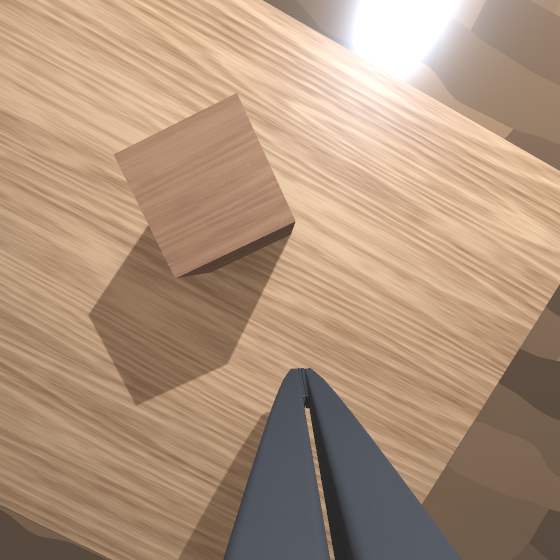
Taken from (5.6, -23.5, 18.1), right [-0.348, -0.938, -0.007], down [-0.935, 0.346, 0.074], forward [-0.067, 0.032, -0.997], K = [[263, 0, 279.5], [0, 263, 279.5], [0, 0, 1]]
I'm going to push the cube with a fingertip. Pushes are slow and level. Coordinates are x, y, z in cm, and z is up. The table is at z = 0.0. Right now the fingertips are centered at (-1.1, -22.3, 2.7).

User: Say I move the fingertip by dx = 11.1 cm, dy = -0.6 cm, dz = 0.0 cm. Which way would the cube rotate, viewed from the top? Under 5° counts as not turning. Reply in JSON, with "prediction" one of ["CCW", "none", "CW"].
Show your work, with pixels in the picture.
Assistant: The push goes from (300, 373) to (243, 191).
In the picture, it goes mostly up.
The center of mass is at (220, 202).
The push's line passes right of the center of mass.
Pushing up, right of the center of mass, turns it counterclockwise.
Answer: {"prediction": "CCW"}

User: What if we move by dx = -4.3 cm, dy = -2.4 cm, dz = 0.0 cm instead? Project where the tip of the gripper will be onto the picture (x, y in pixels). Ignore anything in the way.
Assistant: (362, 423)

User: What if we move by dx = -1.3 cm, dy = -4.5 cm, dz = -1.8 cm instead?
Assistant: (369, 355)

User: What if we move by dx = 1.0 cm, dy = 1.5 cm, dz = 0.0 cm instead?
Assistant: (271, 366)

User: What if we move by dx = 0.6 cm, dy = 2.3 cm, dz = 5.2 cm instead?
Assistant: (252, 432)

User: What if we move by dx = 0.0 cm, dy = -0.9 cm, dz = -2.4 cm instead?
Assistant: (310, 353)

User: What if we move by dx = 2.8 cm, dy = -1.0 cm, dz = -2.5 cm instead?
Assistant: (298, 314)
